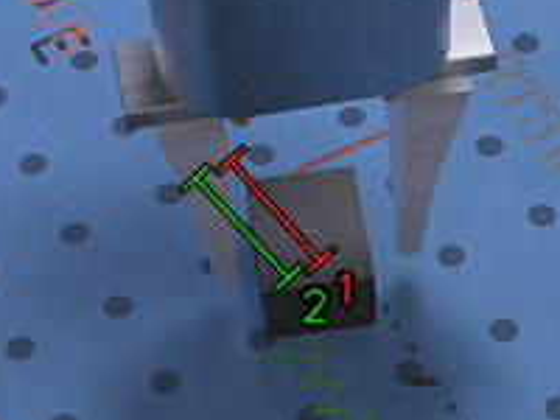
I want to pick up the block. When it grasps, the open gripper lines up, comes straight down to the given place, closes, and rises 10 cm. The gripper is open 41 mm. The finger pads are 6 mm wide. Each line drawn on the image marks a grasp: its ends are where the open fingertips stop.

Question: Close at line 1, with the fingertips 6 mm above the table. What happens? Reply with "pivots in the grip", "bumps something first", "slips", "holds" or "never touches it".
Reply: bumps something first
